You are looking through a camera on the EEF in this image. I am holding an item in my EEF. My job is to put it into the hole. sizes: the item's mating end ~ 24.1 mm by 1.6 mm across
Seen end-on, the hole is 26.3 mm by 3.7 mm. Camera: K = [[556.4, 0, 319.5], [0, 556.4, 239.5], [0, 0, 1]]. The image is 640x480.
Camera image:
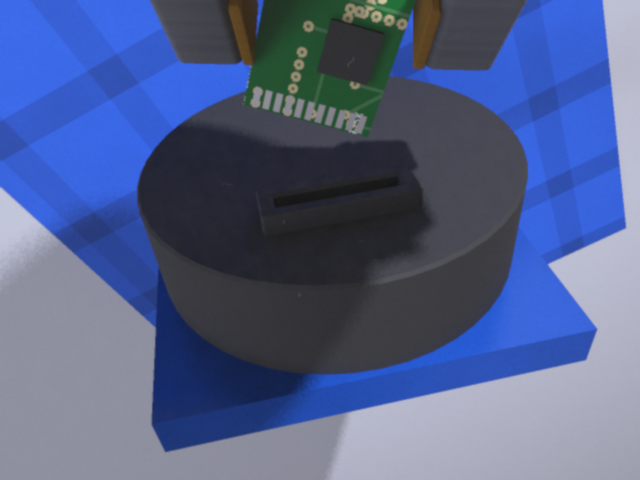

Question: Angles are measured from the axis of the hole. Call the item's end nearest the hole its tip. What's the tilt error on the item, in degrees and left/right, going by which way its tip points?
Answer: 19.7° left
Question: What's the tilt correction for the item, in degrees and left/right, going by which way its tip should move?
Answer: 19.7° right
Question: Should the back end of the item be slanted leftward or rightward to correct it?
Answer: It should be slanted leftward.
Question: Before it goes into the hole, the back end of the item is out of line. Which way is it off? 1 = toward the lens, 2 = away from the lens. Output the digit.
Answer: 2
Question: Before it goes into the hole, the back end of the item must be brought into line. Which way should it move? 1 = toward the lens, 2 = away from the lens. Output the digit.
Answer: 1
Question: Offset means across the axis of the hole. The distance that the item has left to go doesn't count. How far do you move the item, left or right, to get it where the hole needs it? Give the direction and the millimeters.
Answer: 5 mm right
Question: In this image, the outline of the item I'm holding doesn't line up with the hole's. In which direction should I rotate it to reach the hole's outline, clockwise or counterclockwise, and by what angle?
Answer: Counterclockwise, 12.9°.
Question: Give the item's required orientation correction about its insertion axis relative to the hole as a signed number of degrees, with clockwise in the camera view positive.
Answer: -12.9°
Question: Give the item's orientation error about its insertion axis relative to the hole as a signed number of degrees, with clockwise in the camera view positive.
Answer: 12.9°
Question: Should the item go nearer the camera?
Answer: Yes
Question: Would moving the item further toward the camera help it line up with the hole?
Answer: Yes
